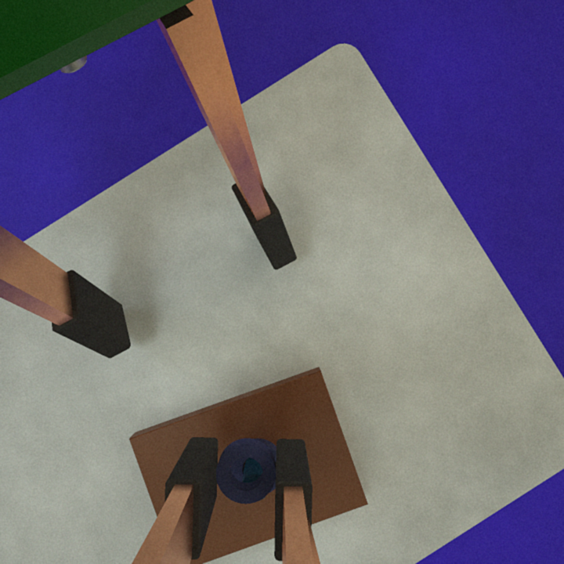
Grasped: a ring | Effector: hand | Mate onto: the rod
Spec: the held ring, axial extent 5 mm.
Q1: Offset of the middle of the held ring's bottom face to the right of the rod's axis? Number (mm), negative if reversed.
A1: -3.9
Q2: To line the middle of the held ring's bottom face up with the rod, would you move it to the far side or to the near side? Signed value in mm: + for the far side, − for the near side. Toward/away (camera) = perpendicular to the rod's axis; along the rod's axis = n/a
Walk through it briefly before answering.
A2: Leading end at (247, 466), rod at (255, 487)
Gap along the axis ≈ 0.2 mm
Pushed straight on, it lands at (247, 466)
Its miss has a component of 20.2 px to the near side
Scale that way ≈ 2.73 px/mm
Offset = 20.2 / 2.73 = 7.4 mm
Final answer: 7.4
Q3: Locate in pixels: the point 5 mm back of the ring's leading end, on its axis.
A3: (246, 473)
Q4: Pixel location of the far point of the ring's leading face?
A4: (243, 494)
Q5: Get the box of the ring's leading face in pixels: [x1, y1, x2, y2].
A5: [218, 437, 275, 495]
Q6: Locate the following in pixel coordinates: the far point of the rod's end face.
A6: (253, 501)
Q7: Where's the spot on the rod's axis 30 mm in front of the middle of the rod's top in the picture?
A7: (248, 547)
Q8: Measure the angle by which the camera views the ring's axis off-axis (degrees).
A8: 27 degrees
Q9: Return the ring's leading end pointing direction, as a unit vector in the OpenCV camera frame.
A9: [-0.01, -0.01, 1.00]
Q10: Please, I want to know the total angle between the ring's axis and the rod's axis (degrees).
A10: 0 degrees
